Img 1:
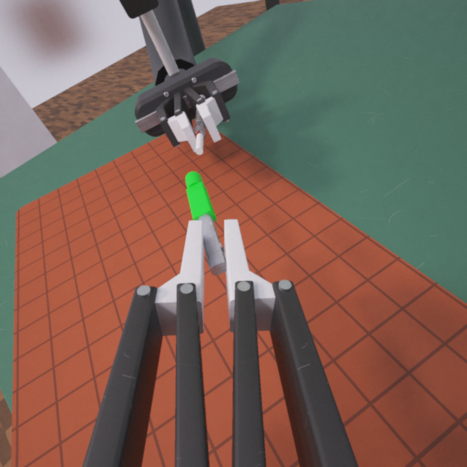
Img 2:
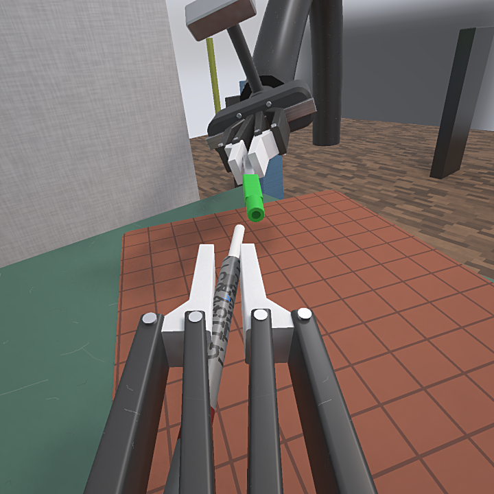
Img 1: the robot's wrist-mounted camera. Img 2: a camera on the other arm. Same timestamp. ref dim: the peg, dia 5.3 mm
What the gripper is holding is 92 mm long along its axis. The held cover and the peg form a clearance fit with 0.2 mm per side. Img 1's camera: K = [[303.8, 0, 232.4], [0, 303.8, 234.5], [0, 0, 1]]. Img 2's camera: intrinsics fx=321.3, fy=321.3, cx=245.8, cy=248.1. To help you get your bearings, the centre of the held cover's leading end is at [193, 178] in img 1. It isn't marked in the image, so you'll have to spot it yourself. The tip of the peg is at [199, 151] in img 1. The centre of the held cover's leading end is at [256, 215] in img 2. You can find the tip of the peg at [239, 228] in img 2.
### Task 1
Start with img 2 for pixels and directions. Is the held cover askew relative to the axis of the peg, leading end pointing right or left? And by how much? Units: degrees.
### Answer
9° right

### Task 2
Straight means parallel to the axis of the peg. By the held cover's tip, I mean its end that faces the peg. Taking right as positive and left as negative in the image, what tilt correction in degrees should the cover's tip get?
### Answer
-9°
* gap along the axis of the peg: 25.2 mm

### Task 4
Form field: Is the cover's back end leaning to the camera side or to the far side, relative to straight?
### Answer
The back end leans 2° to the far side.
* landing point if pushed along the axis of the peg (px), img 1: [194, 162]
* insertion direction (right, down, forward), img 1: [-0.07, -0.63, 0.78]

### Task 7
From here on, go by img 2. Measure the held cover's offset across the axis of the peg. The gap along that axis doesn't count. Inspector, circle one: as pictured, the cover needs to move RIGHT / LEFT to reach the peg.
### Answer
Left
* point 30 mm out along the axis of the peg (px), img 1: [198, 170]
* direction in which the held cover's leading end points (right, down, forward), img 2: [0.06, 0.60, -0.80]
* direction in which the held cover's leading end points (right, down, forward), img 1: [-0.23, -0.57, 0.79]
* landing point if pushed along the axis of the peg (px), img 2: [252, 239]
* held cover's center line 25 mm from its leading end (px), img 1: [198, 196]
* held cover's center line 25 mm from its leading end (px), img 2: [252, 195]

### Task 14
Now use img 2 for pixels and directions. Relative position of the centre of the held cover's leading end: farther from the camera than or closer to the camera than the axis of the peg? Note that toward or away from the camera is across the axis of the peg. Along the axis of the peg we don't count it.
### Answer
farther

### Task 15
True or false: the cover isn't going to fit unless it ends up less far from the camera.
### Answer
True

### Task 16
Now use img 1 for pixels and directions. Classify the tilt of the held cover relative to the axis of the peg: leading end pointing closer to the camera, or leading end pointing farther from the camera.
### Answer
farther

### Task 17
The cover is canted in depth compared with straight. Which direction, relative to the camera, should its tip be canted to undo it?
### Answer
Toward the camera

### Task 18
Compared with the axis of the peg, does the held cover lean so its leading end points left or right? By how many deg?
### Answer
9° left

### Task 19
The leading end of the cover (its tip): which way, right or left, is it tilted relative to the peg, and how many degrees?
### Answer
Left, 9°

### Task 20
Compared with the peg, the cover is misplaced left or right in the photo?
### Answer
Left

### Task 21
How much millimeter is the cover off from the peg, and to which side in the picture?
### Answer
3.1 mm to the left
